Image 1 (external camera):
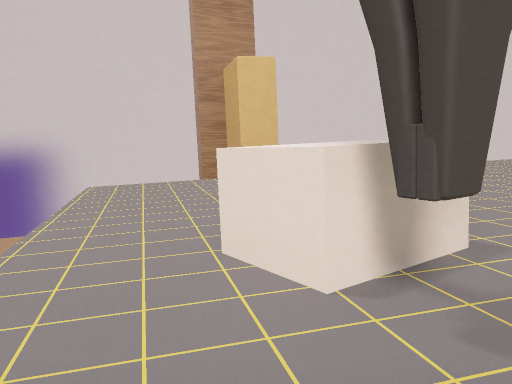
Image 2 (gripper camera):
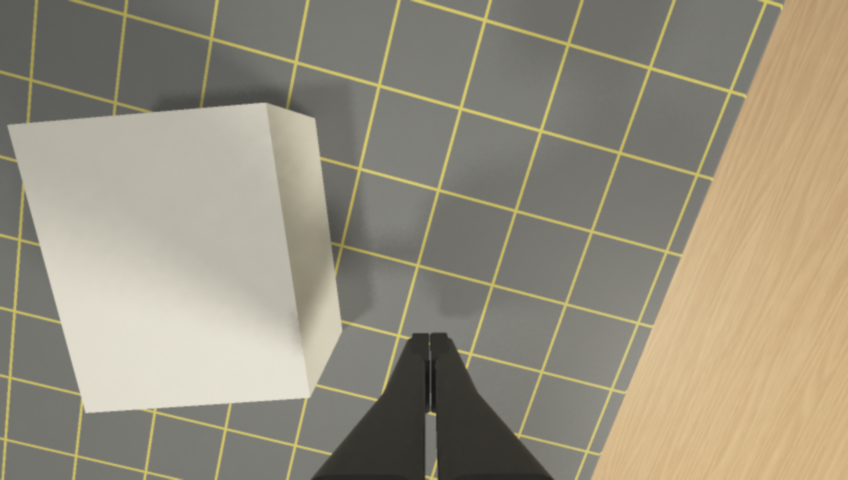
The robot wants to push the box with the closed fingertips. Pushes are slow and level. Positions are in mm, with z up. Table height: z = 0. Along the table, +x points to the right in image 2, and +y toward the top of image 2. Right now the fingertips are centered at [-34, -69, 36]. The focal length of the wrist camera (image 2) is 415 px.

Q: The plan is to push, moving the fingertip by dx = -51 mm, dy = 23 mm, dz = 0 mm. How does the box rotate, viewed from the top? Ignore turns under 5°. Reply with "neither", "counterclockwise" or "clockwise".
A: neither

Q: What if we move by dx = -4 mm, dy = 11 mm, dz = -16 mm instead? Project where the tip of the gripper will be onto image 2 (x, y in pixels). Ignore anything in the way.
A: [420, 307]

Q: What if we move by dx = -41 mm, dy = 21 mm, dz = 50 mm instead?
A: [230, 376]
